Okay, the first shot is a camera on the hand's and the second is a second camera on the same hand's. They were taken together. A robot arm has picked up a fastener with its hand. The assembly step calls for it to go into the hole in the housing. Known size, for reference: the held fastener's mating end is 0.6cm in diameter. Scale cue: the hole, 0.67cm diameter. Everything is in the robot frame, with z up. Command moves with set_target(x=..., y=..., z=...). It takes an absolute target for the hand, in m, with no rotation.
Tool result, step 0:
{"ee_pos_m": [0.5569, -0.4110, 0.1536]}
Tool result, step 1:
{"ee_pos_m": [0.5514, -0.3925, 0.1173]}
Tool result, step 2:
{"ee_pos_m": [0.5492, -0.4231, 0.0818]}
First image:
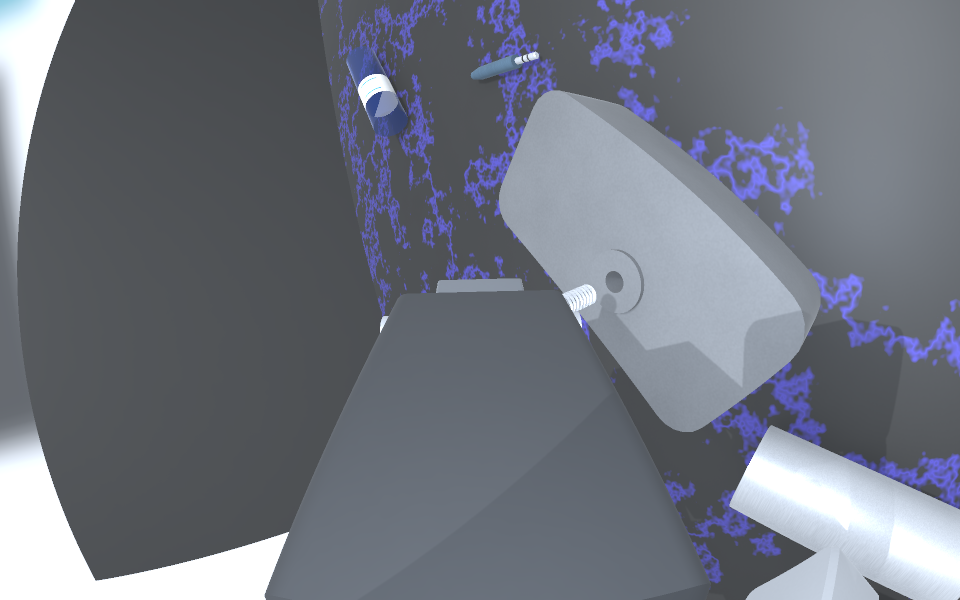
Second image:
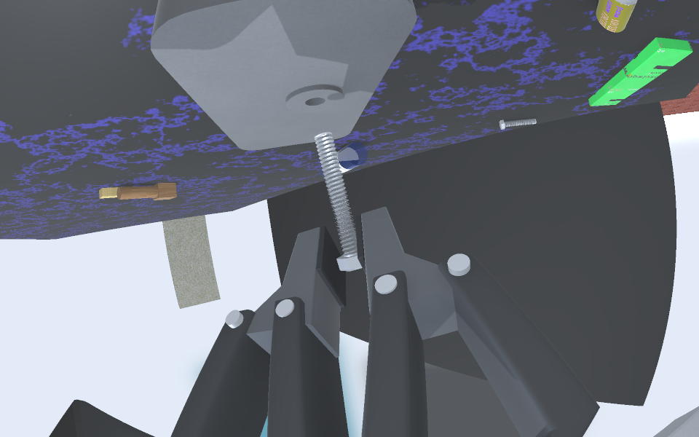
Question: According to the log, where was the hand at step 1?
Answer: [0.5514, -0.3925, 0.1173]

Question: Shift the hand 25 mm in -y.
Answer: set_target(x=0.5492, y=-0.4481, z=0.0818)

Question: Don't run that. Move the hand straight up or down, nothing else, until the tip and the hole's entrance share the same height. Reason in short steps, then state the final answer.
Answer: Now at [0.5492, -0.4231, 0.0818]
Move by [0.0000, 0.0000, -0.0119]
x: 0.5492 + 0.0000 = 0.5492
y: -0.4231 + 0.0000 = -0.4231
z: 0.0818 - 0.0119 = 0.0699
Final answer: set_target(x=0.5492, y=-0.4231, z=0.0699)
